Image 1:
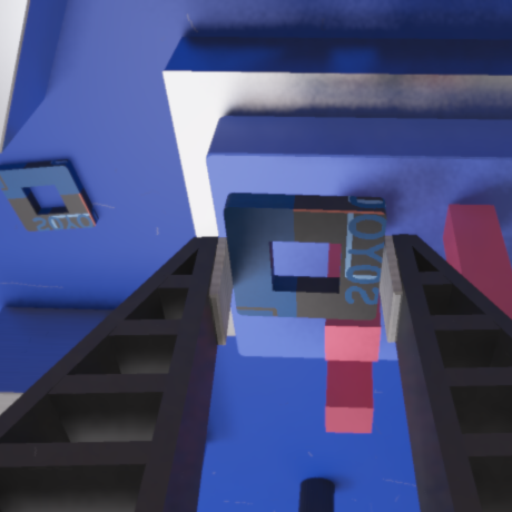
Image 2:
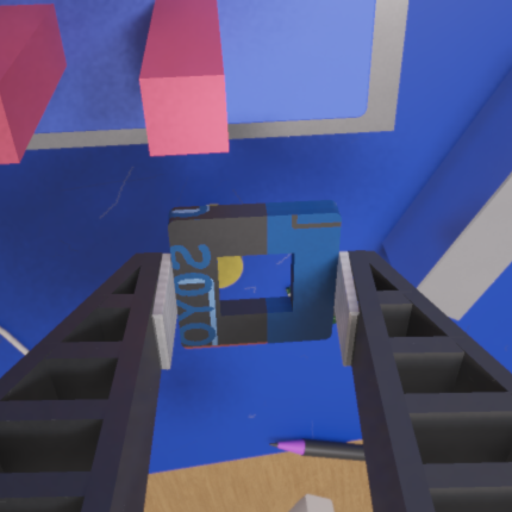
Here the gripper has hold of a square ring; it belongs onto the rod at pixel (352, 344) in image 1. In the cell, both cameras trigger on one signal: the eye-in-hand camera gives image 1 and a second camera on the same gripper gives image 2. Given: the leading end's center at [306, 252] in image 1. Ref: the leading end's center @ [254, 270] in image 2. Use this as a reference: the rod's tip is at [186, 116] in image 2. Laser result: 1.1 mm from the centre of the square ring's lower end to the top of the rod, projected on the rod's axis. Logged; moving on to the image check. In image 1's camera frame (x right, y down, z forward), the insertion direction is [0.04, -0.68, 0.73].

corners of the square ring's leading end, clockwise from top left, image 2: [167, 206], [337, 198], [327, 323], [182, 333]
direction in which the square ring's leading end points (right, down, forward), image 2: [-0.10, -0.60, 0.79]
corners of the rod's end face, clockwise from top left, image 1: [325, 326], [381, 327], [377, 361], [325, 359]
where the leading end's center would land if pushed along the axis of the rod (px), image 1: [307, 248]

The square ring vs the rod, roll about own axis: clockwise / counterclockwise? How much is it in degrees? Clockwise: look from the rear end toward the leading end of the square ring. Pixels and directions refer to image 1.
clockwise, 1 degree

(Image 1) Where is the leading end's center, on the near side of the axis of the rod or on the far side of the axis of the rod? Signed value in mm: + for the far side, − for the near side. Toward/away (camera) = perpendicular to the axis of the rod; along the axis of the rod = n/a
-31

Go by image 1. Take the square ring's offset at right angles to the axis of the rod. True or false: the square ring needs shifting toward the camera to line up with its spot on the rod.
False
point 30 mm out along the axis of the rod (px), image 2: [182, 214]
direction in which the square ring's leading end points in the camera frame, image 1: [0.04, -0.68, 0.73]
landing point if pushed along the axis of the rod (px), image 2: [254, 266]

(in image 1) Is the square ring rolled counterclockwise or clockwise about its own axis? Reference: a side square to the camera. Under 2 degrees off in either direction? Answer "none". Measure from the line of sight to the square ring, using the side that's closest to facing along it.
counterclockwise

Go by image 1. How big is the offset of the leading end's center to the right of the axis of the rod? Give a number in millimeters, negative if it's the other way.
-11

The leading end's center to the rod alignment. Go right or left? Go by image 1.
right
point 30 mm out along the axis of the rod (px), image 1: [352, 459]
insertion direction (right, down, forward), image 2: [-0.10, -0.60, 0.79]

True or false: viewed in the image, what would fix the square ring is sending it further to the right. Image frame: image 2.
False

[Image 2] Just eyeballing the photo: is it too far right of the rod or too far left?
It's too far right.

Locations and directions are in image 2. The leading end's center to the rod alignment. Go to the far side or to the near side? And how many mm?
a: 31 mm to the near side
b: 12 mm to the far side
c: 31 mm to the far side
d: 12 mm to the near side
a

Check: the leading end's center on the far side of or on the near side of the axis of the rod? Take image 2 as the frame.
far side
